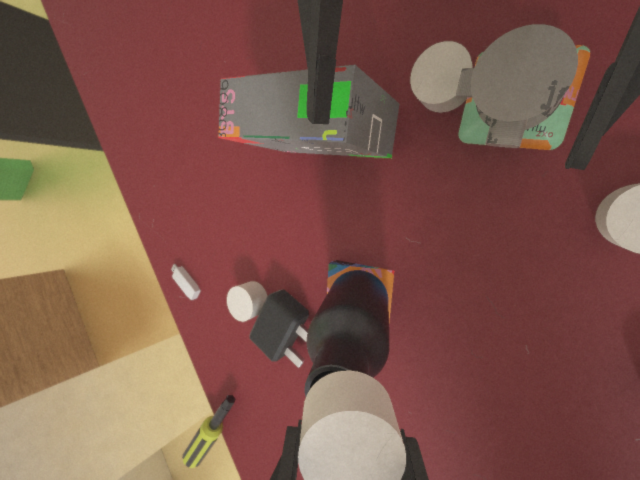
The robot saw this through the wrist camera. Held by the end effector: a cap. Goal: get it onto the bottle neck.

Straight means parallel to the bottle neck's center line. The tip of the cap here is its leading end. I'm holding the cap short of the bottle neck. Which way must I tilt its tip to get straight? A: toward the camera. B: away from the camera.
A
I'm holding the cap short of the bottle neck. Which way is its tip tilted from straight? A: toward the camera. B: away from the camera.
B
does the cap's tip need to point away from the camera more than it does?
no
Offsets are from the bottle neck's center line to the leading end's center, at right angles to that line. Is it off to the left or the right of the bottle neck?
right
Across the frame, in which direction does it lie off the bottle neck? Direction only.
right
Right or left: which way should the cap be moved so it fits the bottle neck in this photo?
left
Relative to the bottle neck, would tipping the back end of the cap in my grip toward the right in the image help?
No
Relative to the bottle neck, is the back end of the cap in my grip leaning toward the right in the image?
Yes
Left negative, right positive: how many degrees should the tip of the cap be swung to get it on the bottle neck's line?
10.0°
